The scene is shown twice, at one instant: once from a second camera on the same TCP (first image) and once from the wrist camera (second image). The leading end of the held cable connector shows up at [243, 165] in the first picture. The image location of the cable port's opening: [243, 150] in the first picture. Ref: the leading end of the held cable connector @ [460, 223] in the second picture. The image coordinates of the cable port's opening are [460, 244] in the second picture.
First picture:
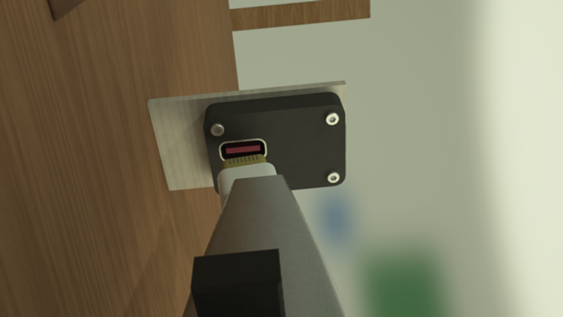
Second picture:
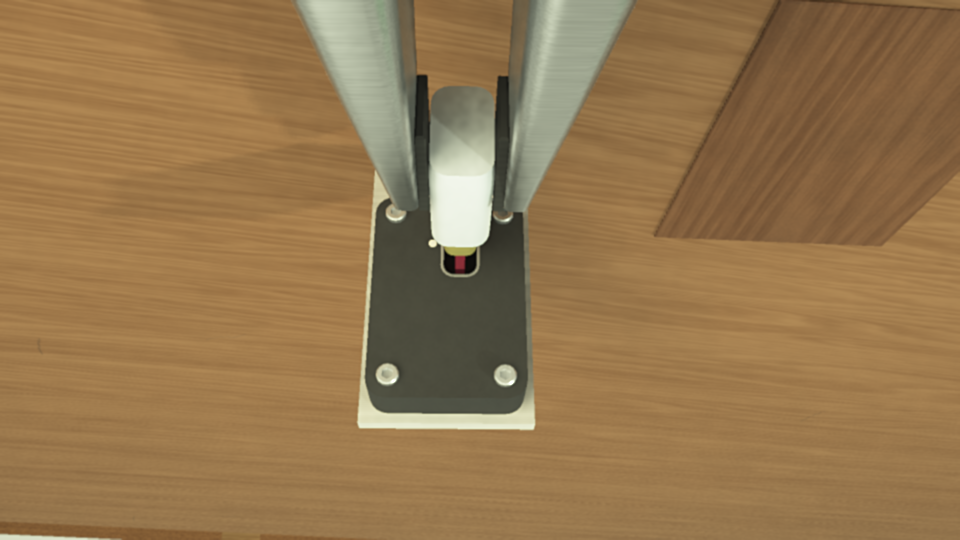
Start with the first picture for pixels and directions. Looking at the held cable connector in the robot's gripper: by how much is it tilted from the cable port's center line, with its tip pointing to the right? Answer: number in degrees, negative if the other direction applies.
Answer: -7
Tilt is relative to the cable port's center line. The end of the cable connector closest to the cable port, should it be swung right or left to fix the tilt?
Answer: It should be swung right.
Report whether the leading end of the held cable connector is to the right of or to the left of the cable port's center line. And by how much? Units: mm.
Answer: 0.3 mm right
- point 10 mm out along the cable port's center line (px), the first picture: [243, 164]
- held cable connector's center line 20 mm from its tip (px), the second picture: [461, 187]
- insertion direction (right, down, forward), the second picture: [-0.02, 0.46, 0.89]
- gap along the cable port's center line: 10.9 mm
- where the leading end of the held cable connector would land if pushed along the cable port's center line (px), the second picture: [460, 245]
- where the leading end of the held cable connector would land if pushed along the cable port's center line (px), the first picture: [243, 150]
